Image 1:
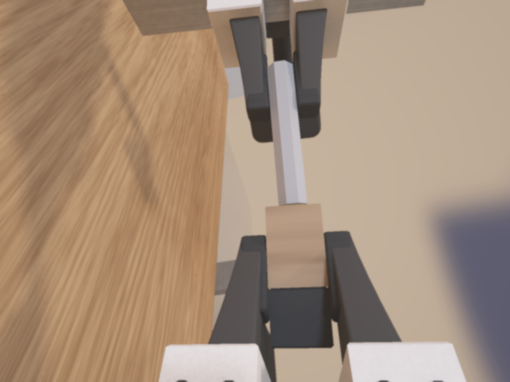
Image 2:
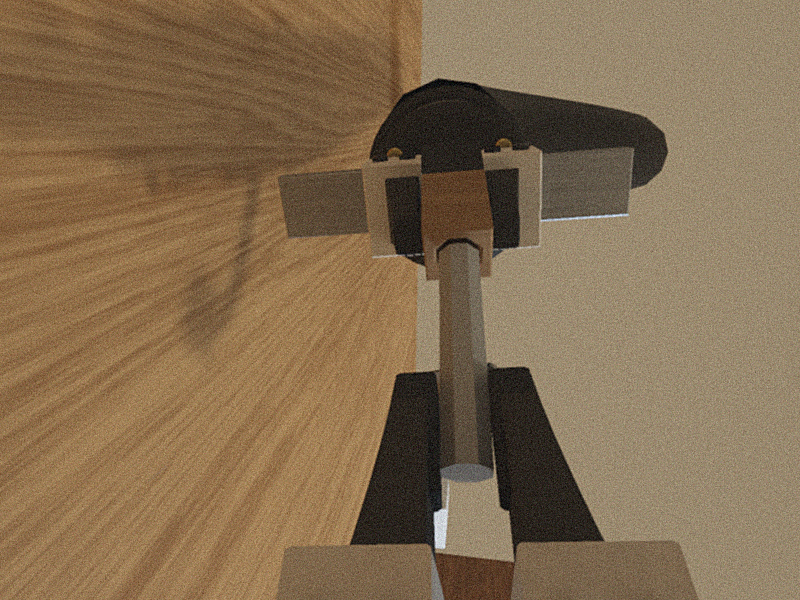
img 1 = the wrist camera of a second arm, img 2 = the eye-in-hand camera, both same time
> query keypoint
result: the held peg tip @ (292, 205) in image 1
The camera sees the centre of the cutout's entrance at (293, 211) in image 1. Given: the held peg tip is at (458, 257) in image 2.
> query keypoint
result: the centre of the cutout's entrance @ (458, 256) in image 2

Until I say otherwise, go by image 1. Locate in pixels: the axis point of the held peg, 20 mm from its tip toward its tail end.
(286, 141)

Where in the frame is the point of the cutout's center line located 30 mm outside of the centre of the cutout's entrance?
(286, 117)

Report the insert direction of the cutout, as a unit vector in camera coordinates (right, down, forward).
[0.03, 0.95, -0.30]

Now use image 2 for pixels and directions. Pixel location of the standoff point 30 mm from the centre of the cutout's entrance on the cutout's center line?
(467, 374)

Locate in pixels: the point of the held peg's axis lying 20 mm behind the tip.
(461, 337)

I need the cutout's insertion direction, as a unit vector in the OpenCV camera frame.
[0.02, -0.74, 0.67]

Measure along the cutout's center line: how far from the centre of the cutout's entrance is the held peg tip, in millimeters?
2 mm

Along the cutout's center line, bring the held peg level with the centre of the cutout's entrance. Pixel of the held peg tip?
(458, 250)

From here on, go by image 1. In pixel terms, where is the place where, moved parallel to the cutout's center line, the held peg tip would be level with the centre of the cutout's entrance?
(293, 212)

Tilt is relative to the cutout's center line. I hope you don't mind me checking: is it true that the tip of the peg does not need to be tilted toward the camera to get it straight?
No

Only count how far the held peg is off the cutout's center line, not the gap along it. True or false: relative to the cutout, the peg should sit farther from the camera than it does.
False

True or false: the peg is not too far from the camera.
False

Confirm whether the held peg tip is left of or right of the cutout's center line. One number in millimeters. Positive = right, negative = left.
0
